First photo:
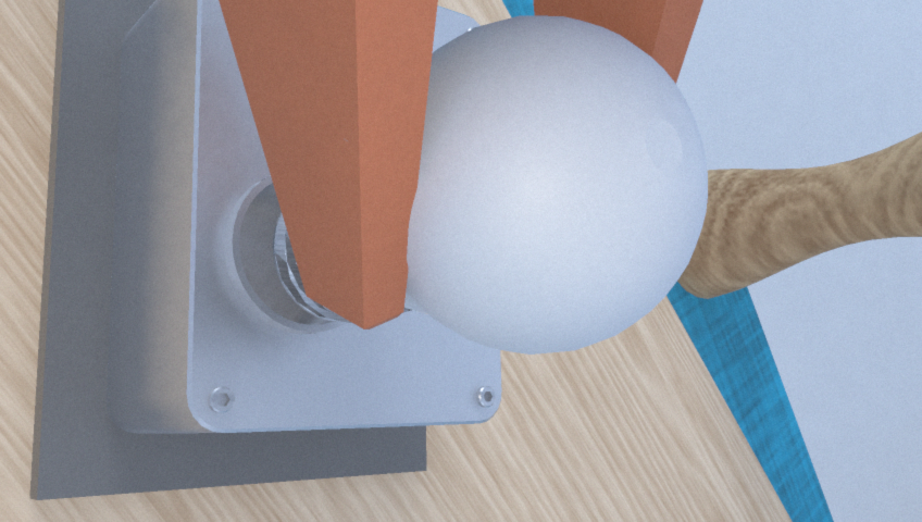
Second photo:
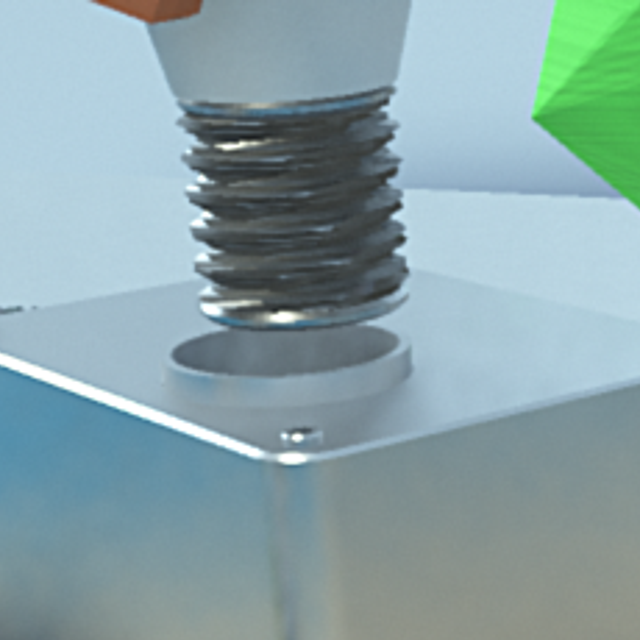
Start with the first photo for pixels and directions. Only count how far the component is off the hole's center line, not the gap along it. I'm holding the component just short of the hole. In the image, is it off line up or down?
down

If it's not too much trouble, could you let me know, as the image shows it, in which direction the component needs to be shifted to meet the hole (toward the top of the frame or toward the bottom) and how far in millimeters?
Toward the top of the frame, 2.0 mm

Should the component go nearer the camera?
Yes

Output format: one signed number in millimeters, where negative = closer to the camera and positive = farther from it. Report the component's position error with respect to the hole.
1.9
